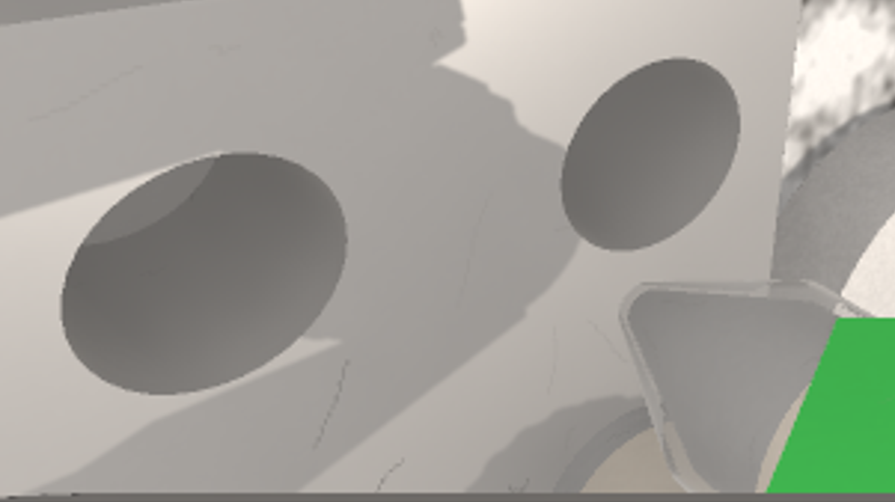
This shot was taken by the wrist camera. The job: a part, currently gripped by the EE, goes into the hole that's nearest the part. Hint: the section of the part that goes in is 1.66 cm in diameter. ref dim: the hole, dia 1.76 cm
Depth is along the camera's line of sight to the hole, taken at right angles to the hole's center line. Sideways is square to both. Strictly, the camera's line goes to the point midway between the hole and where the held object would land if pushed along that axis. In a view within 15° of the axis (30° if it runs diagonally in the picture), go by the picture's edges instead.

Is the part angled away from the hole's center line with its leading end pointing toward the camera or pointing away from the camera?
away
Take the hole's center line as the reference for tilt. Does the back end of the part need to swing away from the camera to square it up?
Yes
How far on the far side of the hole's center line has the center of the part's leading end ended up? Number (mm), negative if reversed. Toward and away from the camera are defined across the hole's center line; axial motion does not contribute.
-0.8
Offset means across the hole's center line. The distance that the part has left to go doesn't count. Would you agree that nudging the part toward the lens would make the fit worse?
Yes
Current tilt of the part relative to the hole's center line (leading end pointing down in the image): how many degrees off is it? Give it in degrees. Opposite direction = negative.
3
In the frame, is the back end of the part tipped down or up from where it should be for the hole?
up
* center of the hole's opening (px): (655, 155)
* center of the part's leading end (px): (641, 307)
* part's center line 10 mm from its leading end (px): (719, 361)
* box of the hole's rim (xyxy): [561, 58, 740, 250]
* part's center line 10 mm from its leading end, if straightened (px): (720, 371)
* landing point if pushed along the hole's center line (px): (570, 248)
